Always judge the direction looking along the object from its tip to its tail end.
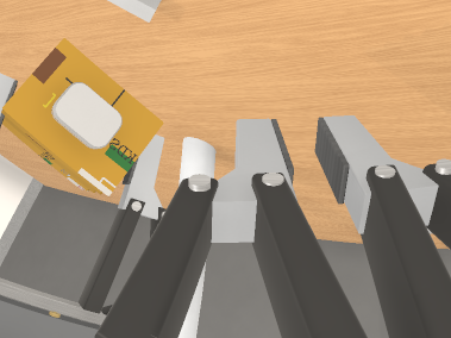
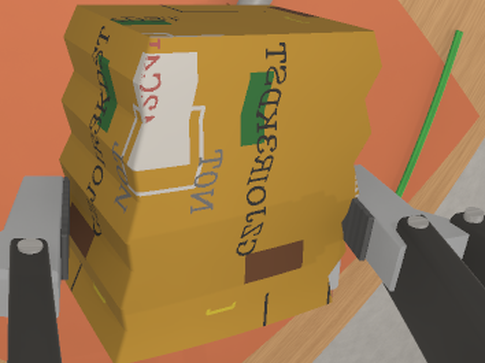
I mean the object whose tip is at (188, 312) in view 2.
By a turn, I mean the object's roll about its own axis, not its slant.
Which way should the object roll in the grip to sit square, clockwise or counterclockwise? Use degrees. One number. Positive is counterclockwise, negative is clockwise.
19
